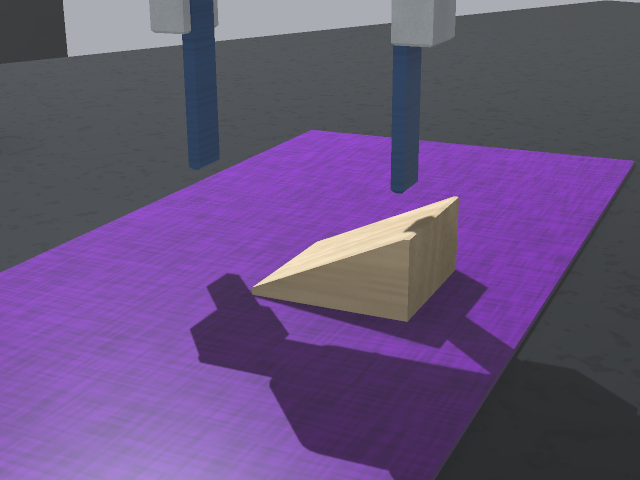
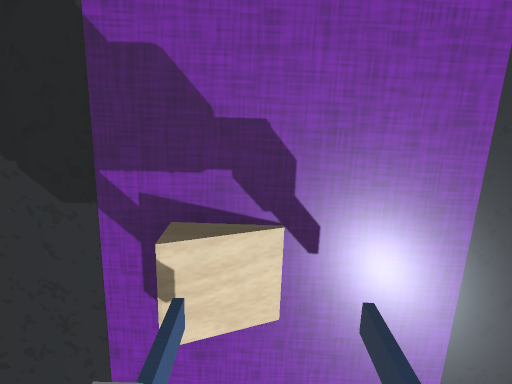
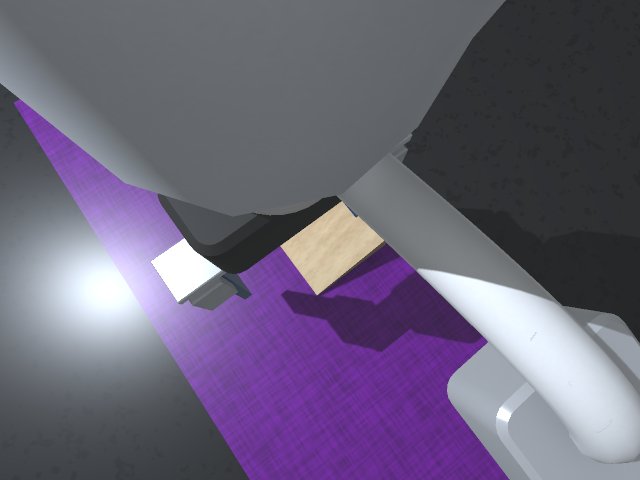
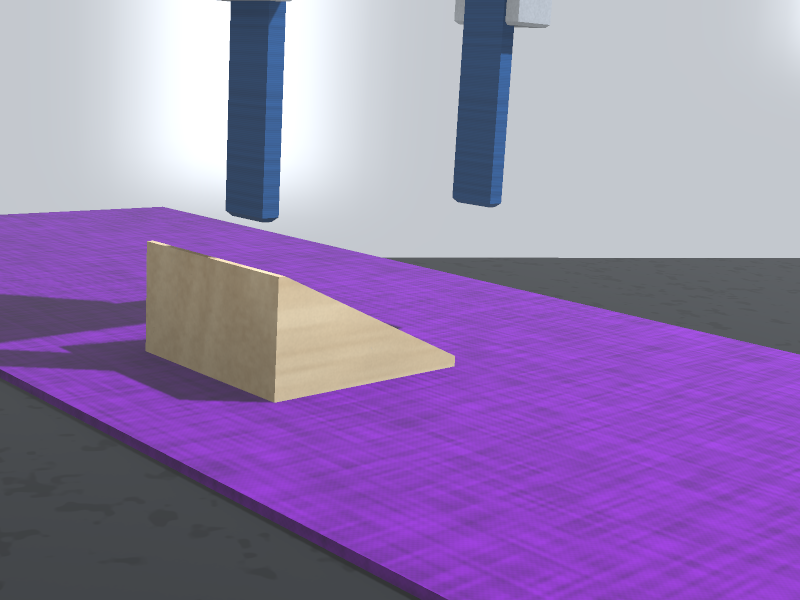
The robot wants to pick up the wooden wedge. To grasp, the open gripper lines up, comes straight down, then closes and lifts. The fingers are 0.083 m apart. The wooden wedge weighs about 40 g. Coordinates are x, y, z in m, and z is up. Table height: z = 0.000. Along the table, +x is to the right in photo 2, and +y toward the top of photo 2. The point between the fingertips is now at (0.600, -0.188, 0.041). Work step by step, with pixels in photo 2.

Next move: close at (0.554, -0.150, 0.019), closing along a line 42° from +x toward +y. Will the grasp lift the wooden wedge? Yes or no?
Open fingertips: (126, 272) and (241, 169)
Their height above the table: 0.019 m
Way in: clear.
The fingers overlap it by 0.013 m from their tips.
They meet a corner or a slope.
That's too steep for friction to hold.
Answer: No
